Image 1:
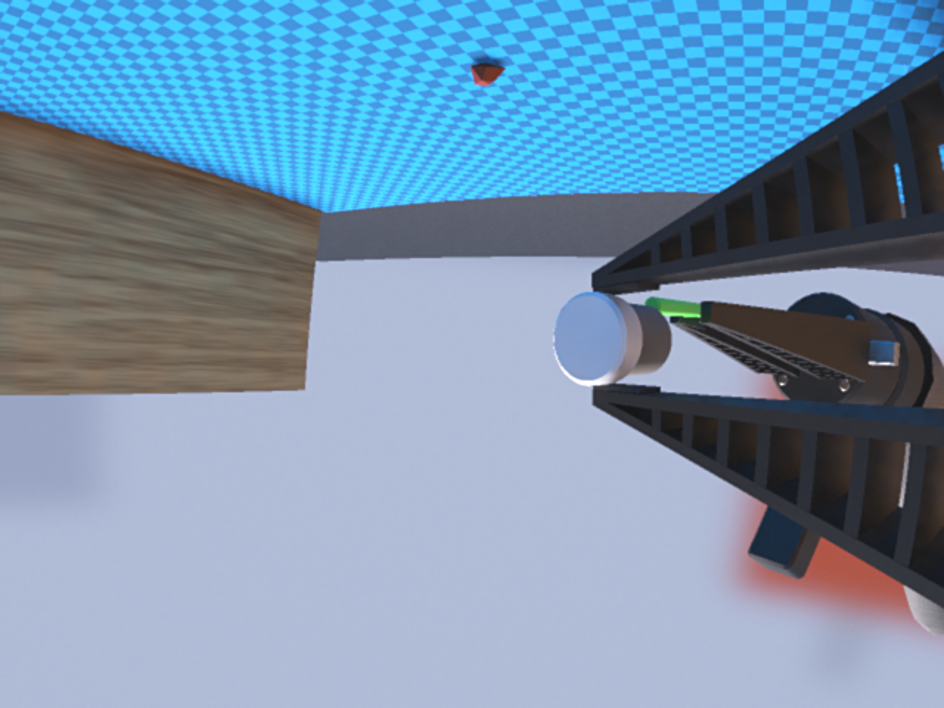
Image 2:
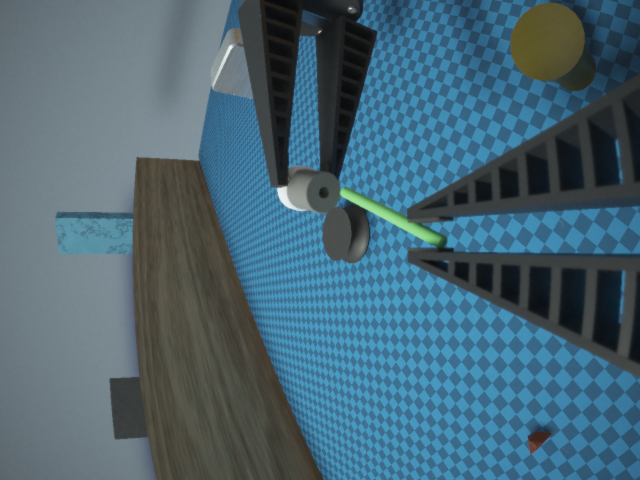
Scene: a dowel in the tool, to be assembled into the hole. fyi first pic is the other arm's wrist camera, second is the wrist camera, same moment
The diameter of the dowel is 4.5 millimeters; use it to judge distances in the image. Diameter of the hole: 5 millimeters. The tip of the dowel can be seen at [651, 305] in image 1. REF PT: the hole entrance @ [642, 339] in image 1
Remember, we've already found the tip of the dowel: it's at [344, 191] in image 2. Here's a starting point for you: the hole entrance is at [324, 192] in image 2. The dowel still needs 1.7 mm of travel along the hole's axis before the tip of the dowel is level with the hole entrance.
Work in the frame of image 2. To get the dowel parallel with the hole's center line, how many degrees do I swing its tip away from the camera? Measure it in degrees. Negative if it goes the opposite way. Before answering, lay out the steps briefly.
If it were straight, the dowel would be seen about 37° from end-on
It's seen about 41° from end-on
Its tail end leans 41 - 37 = 4° away from the camera, so its tip points toward the camera
Answer: 4

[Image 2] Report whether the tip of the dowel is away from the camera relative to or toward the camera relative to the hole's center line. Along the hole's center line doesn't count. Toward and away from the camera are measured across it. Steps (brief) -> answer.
Image 2: tip at [344, 191], hole at [324, 192]
Image 1: tip at [651, 305], hole at [642, 339]
Let g be the gap along the axis, d the offset away from image 2's camera, and s the offset downward in image 2
s ≈ -2.1 mm
In image 2 it looks 8.2 mm out along the axis: 0.55 g + 0.83 d + 0.01 s = 8.2
In image 1 it looks -8.8 mm across the axis (down is positive): -1.0 d + 0.08 s = -8.8
Solving: g = 1.9 mm, d = 8.6 mm
Answer: Away

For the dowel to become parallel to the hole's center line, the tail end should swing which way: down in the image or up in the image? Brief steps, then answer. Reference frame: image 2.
Tip at [344, 191]
50 mm back along its center line: [432, 237]
If it were straight, that would be at [435, 209]
The difference has a component of 27.6 px down in the image
At about 3.09 px/mm, that's 27.6 / 3.09 = 8.9 mm
Its tail end leans asin(8.9 / 50) = 10° that way, so its tip points up in the image
Answer: Up
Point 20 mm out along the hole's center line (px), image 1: [678, 341]
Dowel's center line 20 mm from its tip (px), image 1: [674, 307]
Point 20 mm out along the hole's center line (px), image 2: [353, 198]
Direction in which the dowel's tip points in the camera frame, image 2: [-0.52, -0.39, 0.76]
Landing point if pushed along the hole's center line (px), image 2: [341, 191]
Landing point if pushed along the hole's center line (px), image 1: [648, 305]
